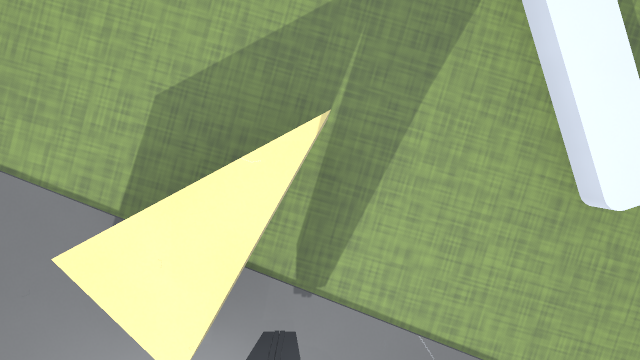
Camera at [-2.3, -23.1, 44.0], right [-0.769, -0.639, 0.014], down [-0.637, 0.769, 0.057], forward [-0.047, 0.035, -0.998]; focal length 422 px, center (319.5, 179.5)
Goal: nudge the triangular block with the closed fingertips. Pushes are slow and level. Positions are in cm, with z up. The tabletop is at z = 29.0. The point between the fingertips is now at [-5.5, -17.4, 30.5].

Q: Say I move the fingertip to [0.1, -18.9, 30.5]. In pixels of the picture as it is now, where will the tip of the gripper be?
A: [172, 210]

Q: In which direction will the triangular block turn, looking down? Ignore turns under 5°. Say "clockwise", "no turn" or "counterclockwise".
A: clockwise
